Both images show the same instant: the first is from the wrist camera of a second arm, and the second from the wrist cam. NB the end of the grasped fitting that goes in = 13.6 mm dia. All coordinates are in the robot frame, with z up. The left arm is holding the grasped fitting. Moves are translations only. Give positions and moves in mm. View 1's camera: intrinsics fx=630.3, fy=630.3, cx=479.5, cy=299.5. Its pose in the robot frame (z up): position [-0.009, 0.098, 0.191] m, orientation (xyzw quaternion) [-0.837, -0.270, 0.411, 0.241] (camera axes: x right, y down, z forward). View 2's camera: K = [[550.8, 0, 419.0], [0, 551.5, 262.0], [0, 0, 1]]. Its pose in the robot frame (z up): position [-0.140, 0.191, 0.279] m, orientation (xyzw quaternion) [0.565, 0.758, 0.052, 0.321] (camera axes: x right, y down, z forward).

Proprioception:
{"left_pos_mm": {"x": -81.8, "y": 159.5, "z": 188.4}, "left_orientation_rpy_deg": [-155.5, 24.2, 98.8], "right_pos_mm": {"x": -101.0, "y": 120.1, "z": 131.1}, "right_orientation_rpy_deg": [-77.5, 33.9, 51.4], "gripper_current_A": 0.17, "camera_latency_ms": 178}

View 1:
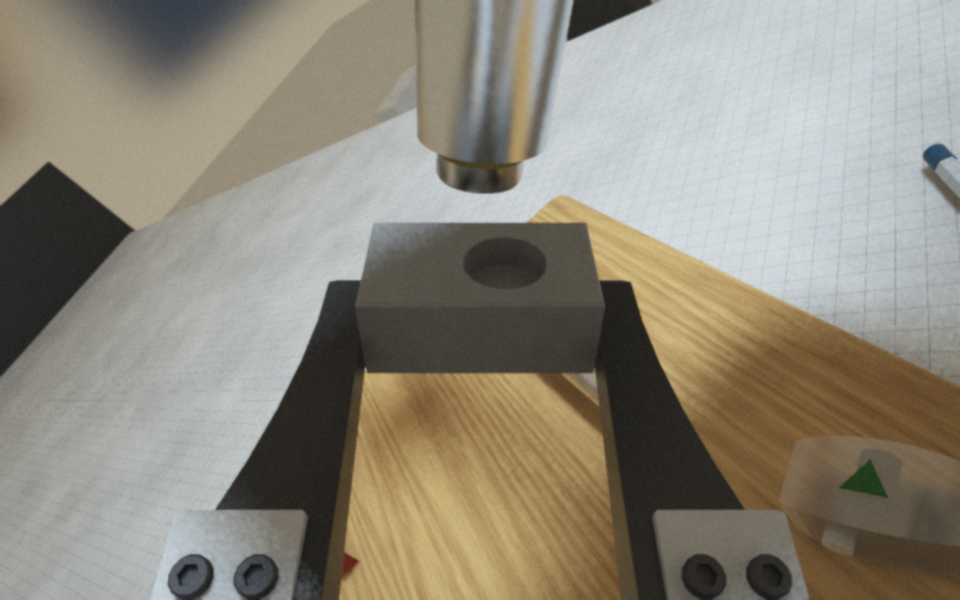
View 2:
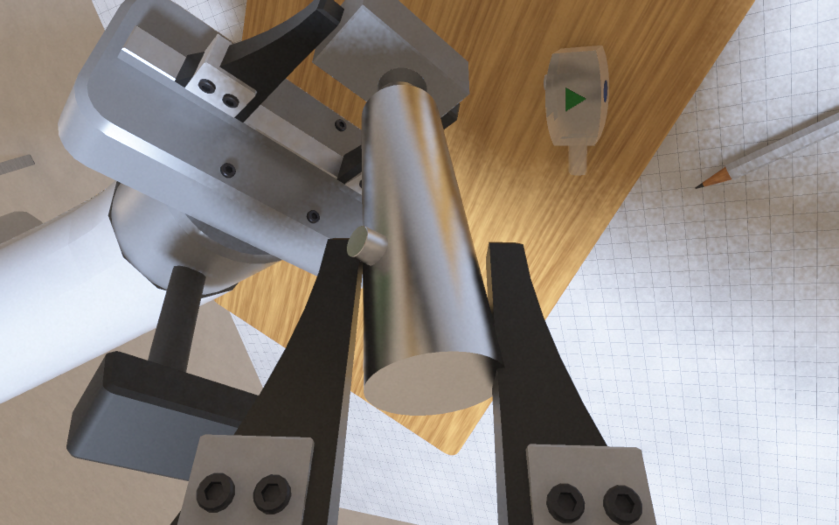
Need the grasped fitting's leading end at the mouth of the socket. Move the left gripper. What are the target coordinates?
{"x": -81.0, "y": 153.7, "z": 174.6}
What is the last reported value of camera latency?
178 ms
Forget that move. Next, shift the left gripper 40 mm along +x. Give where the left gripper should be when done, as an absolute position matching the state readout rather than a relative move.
{"x": -41.8, "y": 159.5, "z": 188.4}
